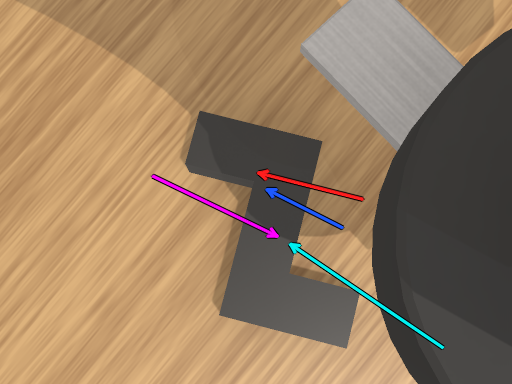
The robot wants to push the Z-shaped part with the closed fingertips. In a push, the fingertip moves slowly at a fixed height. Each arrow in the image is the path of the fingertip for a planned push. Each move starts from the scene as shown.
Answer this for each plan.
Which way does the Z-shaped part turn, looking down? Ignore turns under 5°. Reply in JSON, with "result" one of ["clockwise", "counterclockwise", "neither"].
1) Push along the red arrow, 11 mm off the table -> {"result": "counterclockwise"}
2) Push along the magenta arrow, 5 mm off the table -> {"result": "neither"}
